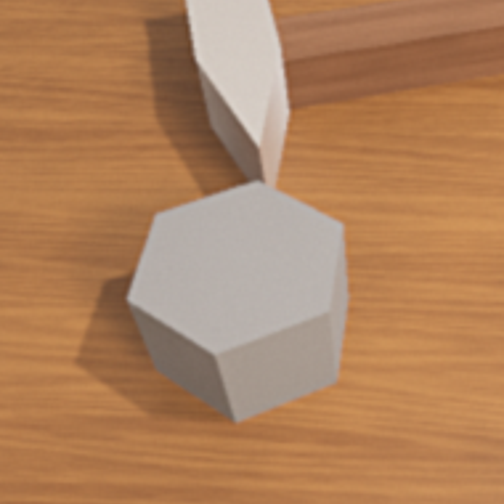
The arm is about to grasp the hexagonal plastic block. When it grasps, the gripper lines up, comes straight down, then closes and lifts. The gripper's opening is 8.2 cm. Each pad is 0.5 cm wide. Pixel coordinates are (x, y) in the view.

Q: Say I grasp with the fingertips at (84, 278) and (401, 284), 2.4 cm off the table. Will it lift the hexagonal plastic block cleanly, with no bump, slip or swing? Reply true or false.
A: true
